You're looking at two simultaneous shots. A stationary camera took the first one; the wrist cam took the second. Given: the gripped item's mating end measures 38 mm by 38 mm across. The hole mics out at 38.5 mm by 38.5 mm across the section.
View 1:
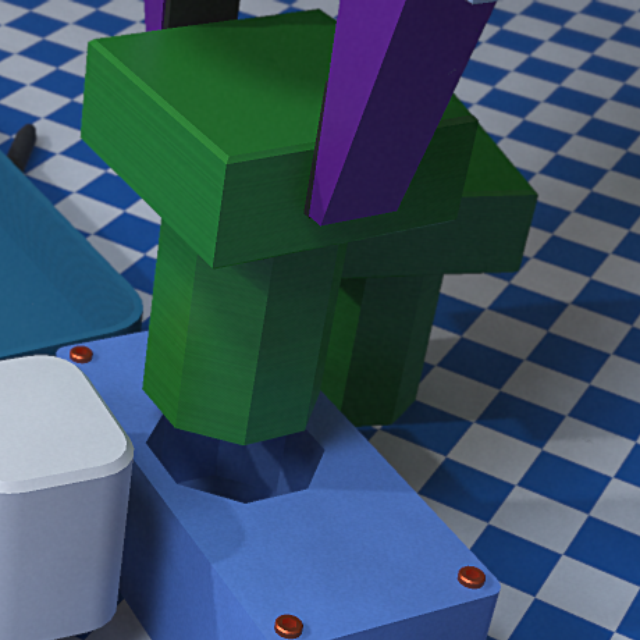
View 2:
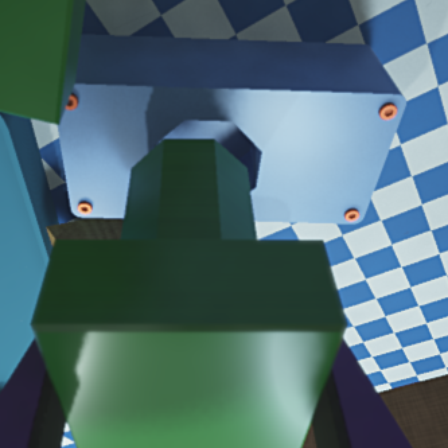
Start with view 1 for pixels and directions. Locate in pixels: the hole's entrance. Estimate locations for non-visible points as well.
(235, 446)

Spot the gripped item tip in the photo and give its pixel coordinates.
(231, 391)

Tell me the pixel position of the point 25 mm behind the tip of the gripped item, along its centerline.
(245, 298)

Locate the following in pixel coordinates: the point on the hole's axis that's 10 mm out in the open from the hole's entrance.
(240, 411)

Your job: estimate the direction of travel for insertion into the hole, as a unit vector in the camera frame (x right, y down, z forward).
[-0.06, 0.82, 0.57]

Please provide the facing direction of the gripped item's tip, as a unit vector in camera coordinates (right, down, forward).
[-0.06, 0.82, 0.57]

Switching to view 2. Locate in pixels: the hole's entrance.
(205, 168)

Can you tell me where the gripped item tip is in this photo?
(189, 187)

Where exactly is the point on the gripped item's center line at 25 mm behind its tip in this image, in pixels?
(189, 238)

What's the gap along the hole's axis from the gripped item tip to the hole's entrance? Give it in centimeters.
1.2 cm

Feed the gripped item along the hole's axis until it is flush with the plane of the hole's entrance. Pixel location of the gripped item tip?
(189, 167)

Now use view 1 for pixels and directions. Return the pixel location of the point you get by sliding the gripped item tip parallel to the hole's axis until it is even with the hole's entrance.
(225, 431)

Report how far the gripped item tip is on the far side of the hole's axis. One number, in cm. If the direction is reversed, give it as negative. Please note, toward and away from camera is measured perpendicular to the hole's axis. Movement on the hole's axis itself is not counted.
0.5

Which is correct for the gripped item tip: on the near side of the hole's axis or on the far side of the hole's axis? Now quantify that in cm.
0.5 cm to the far side

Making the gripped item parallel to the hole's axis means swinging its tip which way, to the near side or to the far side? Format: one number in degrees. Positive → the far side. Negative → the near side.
0
